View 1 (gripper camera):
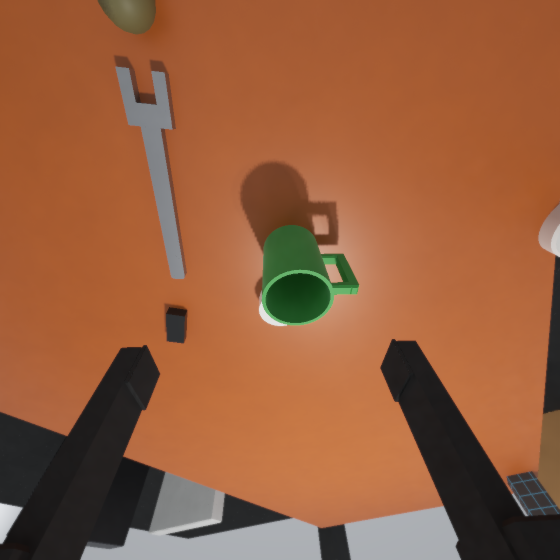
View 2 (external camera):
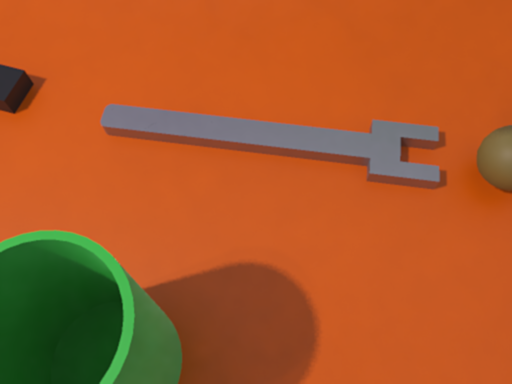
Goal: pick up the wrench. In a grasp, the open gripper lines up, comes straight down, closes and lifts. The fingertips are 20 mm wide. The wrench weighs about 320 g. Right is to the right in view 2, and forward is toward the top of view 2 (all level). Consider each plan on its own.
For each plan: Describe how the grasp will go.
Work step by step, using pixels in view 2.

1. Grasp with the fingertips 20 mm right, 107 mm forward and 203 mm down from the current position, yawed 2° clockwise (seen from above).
Open fingertips: (266, 216) and (279, 80)
Their height above the table: 2 mm
Way in: clear.
The fingers overlap it by 8 mm from their tips.
Width at the pads: 17 mm
Once gripped, the pads press on it head-on.
Weight: about 320 g
Center of mass: (280, 139), 5 mm horizontally from the middle of where it's gripped
The pads can hold that.
Answer: It's held firmly, and lifts cleanly.

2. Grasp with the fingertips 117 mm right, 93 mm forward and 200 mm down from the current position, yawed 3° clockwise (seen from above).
Open fingertips: (442, 236) and (434, 92)
Their height above the table: 6 mm
Way in: clear.
The fingers overlap it by 4 mm from their tips.
Width at the pads: 37 mm
Once gripped, the pads press on it head-on.
Weight: about 320 g
Center of mass: (280, 139), 90 mm horizontally from the middle of where it's gripped
That's more twist than the pads can resist.
Answer: It swings in the fingers, since they grip too far from its center of mass.
